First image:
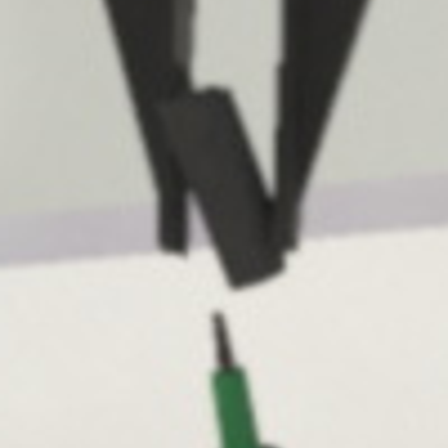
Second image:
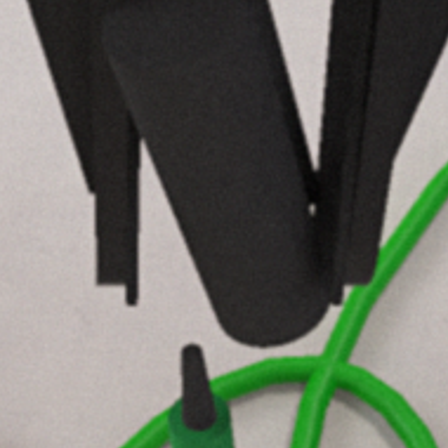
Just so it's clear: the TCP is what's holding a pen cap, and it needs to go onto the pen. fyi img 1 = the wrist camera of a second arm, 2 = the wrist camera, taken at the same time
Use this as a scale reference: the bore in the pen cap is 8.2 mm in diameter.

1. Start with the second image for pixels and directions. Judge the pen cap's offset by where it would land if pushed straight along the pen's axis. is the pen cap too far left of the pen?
no
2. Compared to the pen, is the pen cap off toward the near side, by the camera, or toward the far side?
Toward the far side, 1 mm.
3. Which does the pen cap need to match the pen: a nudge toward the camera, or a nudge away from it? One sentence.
It needs a nudge toward the camera.
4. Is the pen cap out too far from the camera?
Yes
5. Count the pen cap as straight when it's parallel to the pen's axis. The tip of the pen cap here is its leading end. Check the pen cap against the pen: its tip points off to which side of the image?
Right
